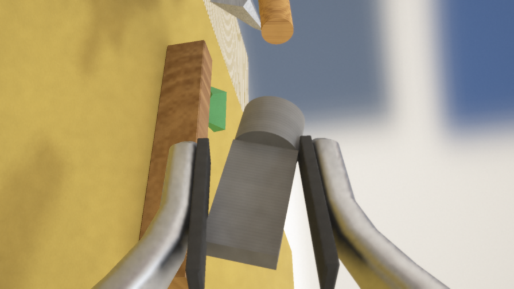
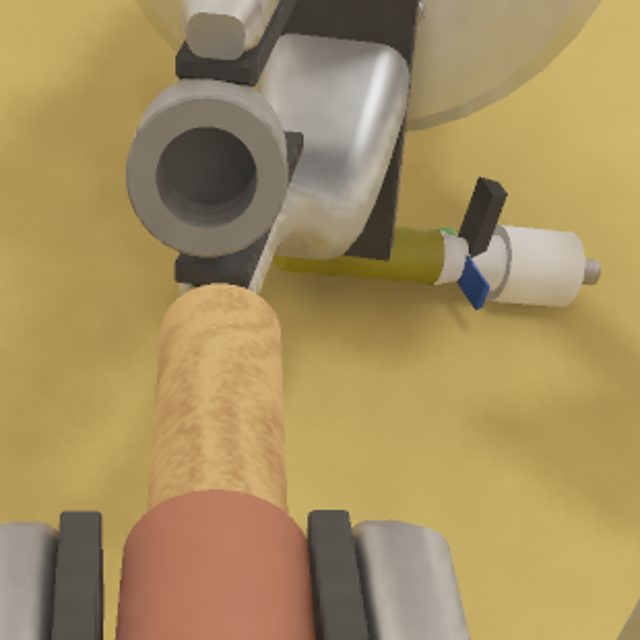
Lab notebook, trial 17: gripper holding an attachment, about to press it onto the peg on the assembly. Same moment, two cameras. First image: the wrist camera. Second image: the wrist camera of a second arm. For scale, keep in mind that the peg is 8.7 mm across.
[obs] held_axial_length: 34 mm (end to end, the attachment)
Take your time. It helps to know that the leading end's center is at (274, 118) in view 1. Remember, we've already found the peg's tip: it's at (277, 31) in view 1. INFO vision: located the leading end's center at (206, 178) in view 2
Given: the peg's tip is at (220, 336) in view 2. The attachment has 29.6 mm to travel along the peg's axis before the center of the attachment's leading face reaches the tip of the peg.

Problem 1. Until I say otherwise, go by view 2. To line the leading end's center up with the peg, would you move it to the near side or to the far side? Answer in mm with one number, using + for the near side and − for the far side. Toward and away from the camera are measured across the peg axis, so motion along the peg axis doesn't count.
2.8

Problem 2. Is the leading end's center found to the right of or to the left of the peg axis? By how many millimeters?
left, 1.4 mm

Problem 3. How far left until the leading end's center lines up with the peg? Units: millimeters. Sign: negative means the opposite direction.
-1.4

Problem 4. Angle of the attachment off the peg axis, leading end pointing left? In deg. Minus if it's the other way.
1.2

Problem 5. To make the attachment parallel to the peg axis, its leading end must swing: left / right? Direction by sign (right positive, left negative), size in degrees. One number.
1.2

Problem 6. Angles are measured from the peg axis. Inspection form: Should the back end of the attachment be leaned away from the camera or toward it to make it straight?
The back end should be leaned 14.6° toward the camera.

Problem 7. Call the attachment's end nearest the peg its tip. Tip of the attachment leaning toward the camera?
Yes
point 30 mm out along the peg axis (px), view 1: (287, 114)
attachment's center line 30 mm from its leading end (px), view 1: (244, 234)
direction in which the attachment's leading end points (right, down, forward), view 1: [0.21, -0.76, 0.62]
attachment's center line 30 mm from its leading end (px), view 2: (215, 114)
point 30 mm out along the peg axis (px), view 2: (223, 146)
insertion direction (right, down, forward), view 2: [-0.01, 0.64, -0.77]
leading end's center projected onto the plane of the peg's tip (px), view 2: (200, 368)
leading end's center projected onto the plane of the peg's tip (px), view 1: (266, 35)

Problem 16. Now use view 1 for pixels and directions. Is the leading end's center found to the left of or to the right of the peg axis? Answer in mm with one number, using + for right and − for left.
-3.0

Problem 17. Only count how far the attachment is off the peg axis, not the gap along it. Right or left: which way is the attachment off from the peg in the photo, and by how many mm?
Left, 3.0 mm
